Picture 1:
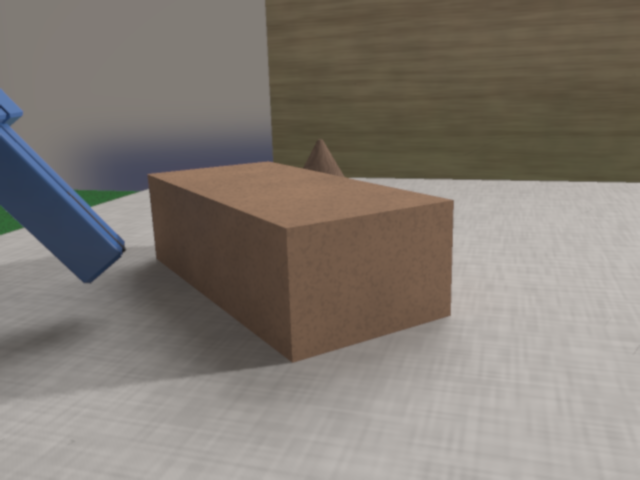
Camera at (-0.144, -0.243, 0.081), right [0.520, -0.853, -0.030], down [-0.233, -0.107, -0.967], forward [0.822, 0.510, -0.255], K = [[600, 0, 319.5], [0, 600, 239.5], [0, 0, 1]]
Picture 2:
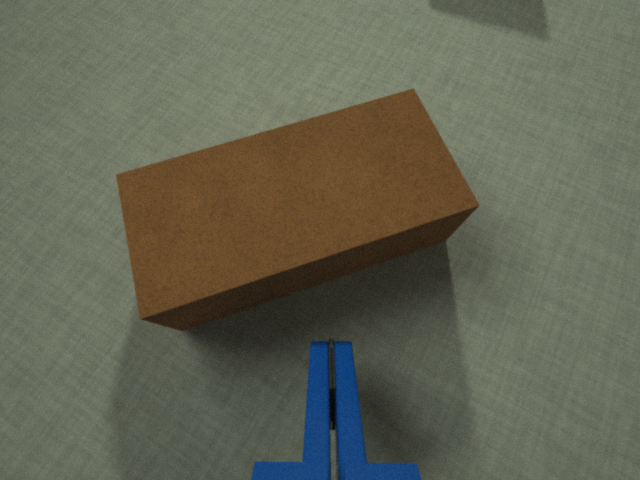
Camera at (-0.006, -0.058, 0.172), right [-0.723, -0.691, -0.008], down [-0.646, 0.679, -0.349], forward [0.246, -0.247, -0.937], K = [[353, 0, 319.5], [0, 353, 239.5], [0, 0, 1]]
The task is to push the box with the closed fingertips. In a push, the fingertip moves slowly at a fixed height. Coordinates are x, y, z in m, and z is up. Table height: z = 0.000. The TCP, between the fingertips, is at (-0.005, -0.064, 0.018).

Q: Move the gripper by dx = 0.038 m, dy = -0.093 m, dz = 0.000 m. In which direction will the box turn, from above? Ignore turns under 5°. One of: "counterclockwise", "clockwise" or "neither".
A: counterclockwise

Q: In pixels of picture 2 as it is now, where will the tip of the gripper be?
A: (400, 161)

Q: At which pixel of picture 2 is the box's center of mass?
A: (297, 210)

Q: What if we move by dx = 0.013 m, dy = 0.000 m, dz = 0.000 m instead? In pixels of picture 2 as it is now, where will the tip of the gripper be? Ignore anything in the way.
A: (307, 334)

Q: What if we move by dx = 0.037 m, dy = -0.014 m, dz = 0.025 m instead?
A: (286, 256)

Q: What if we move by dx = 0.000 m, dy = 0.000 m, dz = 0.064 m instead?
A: (336, 346)

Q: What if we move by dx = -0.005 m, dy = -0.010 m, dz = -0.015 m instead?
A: (353, 349)

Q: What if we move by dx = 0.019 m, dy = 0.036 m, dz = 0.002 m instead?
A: (232, 391)
